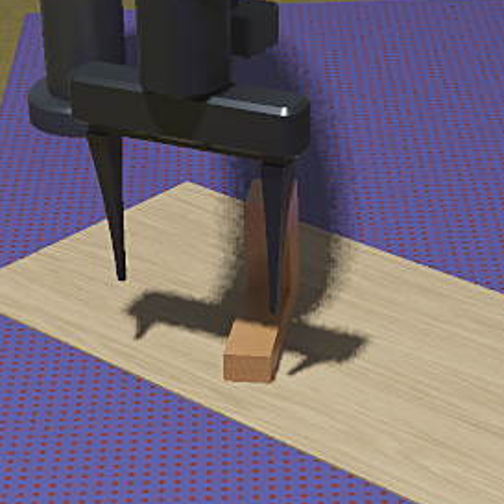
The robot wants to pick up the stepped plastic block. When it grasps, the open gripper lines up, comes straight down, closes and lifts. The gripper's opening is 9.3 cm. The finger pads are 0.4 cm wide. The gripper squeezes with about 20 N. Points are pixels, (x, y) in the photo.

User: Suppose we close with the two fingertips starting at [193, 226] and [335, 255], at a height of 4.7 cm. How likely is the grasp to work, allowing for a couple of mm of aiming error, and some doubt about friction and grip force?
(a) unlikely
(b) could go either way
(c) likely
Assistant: b
